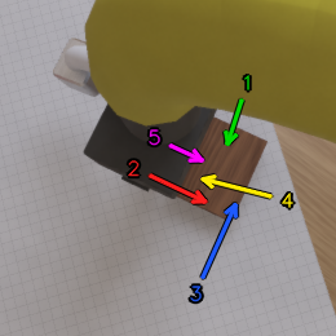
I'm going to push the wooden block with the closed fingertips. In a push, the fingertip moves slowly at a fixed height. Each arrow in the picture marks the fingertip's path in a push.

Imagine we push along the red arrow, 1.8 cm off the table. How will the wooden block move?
It slides, and turns counterclockwise by about 35° (seen from above).
